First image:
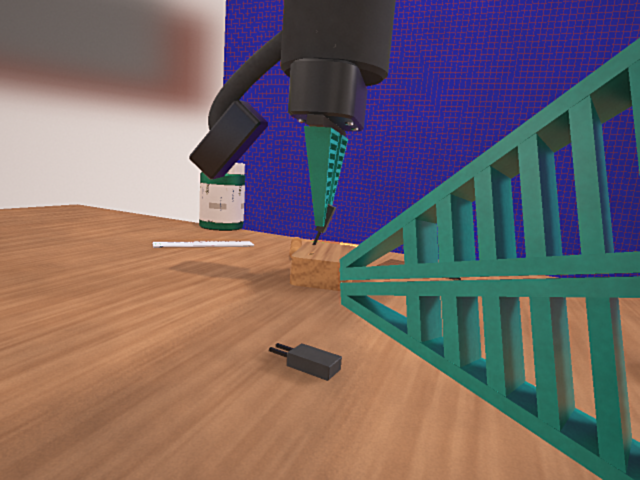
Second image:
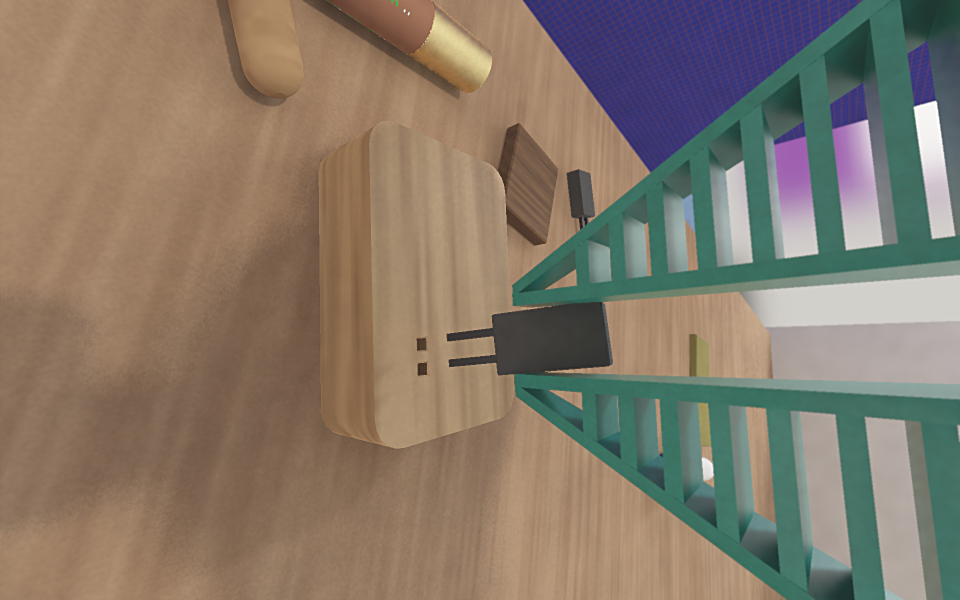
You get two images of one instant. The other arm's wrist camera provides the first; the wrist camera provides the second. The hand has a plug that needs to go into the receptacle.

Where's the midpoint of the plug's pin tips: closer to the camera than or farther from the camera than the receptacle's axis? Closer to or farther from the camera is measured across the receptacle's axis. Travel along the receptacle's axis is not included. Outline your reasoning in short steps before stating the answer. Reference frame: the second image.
The second image: leading end at [449, 350], receptacle at [423, 356]
The first image: leading end at [313, 244], receptacle at [311, 253]
Let g be the gap along the axis, d the offset away from the second image's camera, and s the offset downward in the second image
s ≈ -1.3 mm
In the second image it looks 5.2 mm out along the axis: 0.65 g + 0.76 d + 0.01 s = 5.2
In the first image it looks 6.5 mm out along the axis: 0.98 g - 0.05 d - 0.21 s = 6.5
Solving: g = 6.4 mm, d = 1.4 mm
Answer: Farther
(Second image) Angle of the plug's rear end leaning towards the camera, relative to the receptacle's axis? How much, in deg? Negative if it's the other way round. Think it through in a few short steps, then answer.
If it were straight, the plug would be seen about 44° from end-on
It's seen about 63° from end-on
Its rear end leans 63 - 44 = 19° farther from the camera, so its leading end points closer to the camera
Answer: -19
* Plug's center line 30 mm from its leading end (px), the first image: [331, 206]
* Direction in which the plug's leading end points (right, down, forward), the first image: [-0.41, 0.90, 0.15]
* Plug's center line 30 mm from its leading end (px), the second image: [603, 333]
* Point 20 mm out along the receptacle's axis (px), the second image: [497, 357]
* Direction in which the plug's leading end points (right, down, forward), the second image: [-0.93, 0.14, 0.35]
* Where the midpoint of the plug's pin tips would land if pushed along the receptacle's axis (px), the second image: [427, 350]
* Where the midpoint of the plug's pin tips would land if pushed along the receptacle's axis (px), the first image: [313, 253]
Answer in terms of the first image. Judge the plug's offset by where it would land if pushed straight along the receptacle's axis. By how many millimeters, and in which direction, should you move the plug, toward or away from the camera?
1.0 mm toward the camera
